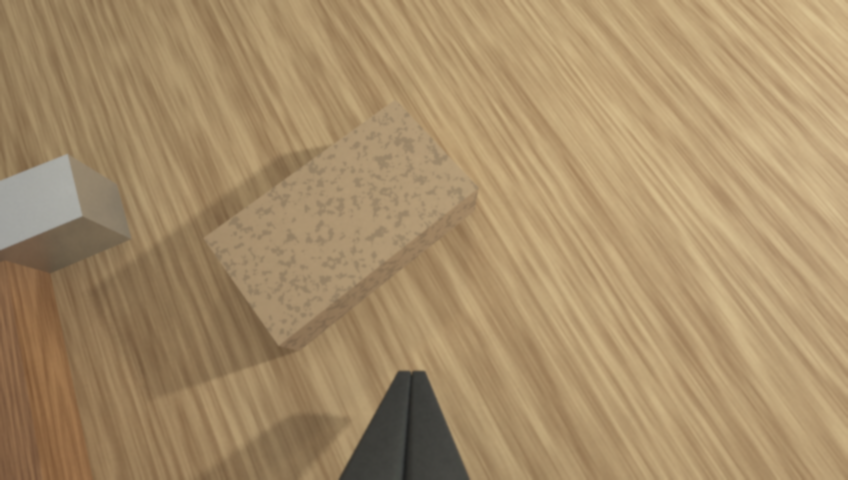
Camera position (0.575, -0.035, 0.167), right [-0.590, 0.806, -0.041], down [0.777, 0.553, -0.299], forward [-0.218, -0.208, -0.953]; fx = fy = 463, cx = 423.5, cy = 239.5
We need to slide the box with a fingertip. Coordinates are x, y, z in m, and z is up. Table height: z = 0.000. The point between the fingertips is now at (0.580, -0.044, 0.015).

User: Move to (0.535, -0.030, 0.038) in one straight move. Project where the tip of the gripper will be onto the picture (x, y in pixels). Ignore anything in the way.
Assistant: (540, 275)

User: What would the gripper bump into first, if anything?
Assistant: Nothing

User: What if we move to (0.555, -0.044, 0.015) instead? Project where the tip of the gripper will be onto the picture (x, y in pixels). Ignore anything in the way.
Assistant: (456, 316)
